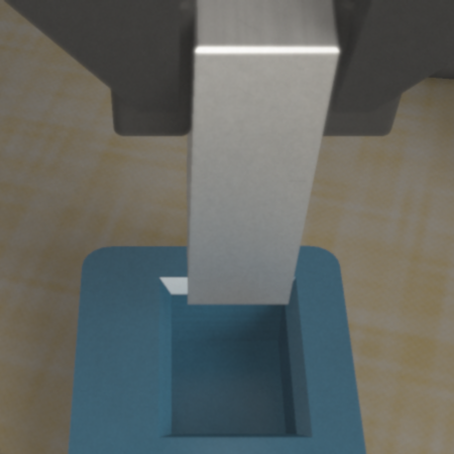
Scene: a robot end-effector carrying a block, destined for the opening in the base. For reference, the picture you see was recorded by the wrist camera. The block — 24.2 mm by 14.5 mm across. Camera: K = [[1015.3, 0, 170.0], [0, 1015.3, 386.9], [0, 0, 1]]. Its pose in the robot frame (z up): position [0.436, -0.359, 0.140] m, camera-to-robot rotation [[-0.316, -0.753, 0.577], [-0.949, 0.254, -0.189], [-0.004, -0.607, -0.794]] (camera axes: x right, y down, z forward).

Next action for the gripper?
Tilt the block's upper end 11 degrees away from the viewer, pivoting on its tip. Shift the block 8.8 mm toward the viewer. Then guide it straight in.
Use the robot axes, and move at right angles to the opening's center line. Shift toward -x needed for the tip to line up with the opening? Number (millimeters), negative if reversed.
+8.2
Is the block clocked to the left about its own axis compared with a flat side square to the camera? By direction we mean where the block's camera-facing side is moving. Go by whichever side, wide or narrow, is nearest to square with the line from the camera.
No
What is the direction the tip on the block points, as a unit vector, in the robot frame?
[0.19, -0.06, -0.98]
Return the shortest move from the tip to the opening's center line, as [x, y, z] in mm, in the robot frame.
[-8.2, 3.0, 0.0]
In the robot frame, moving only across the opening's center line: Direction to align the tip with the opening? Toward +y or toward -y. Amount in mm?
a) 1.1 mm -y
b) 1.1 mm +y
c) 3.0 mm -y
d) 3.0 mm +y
d
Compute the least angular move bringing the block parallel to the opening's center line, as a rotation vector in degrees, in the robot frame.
[3, 11, 0]
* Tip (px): (235, 235)
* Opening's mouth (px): (231, 352)
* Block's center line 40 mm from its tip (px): (255, 35)
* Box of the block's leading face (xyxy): [186, 171, 287, 305]
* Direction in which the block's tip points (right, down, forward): [0.00, 0.44, 0.90]
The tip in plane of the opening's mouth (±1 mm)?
No
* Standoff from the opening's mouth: 16.9 mm
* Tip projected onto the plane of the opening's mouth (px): (230, 310)
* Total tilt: 11 degrees
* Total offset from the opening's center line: 8.8 mm
